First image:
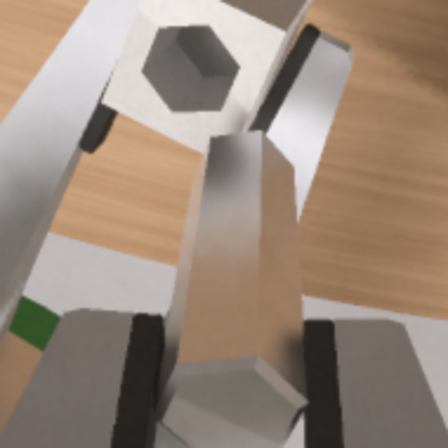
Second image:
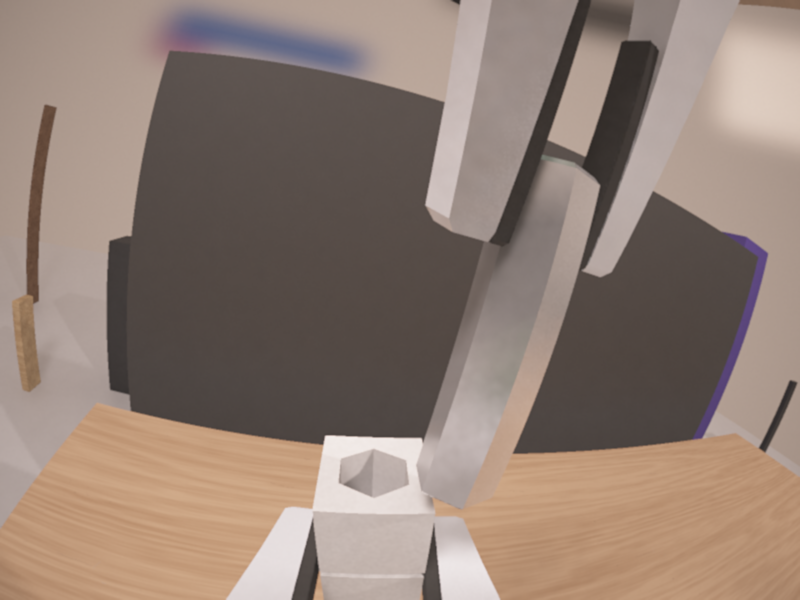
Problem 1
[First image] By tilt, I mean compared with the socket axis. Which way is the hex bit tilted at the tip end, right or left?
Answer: Left

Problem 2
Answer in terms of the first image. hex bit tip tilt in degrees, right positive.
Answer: -11

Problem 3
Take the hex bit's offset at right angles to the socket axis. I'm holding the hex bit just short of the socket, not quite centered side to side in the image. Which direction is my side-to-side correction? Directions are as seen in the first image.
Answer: Leftward.

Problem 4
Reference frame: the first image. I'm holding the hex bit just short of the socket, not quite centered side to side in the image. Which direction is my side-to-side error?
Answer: Rightward.

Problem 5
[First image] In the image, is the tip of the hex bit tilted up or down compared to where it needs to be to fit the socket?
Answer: up

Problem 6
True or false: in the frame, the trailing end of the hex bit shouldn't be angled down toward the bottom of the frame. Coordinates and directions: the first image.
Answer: True

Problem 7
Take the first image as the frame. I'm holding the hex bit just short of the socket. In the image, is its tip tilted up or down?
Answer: Up

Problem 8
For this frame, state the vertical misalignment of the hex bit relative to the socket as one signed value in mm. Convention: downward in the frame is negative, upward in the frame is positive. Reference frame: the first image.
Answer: -9.2 mm
